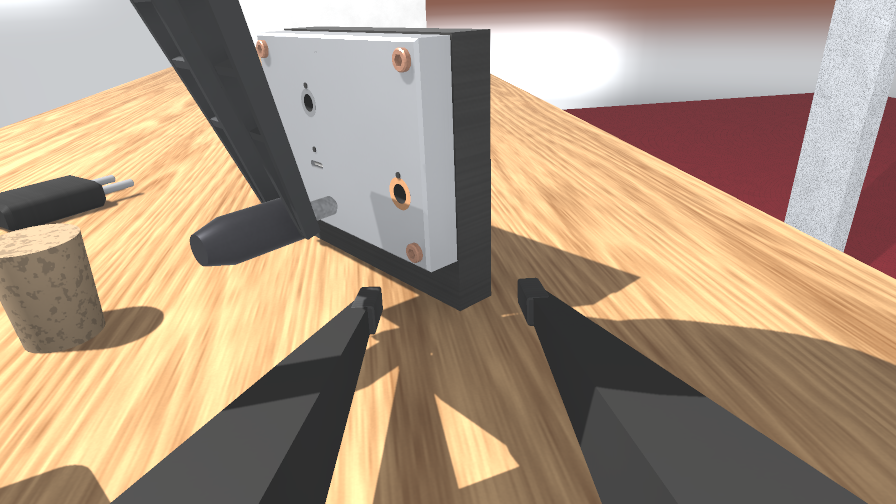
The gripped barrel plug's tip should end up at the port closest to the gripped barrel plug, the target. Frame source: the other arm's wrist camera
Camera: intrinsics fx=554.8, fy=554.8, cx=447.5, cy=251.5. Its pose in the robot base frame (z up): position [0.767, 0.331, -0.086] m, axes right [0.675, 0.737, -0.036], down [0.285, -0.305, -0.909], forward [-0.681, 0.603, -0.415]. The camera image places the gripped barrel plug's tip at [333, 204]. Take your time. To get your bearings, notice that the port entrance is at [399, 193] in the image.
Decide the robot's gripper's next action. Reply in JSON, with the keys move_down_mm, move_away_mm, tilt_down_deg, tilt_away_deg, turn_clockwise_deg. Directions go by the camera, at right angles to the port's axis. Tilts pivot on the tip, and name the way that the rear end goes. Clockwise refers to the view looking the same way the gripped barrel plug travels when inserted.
{"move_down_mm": 2.6, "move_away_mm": -0.9, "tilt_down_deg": -2, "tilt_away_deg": 7, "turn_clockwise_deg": 0}
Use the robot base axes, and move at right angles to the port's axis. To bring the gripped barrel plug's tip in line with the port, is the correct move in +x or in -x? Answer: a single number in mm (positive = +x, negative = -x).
1.8
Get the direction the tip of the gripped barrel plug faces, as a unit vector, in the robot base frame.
[-0.13, 0.99, -0.01]
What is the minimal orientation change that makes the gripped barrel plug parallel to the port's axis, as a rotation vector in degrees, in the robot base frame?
[1, 0, -7]
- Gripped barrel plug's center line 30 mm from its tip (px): [236, 237]
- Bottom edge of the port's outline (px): [402, 203]
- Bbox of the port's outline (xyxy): [393, 183, 406, 203]
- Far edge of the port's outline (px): [394, 195]
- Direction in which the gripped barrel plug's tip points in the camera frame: [0.65, -0.33, 0.69]
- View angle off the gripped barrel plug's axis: 55.3°
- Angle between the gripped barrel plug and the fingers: 71.8°
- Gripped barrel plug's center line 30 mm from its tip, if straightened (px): [229, 234]
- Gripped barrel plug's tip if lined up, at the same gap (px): [337, 213]
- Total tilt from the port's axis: 7.3°
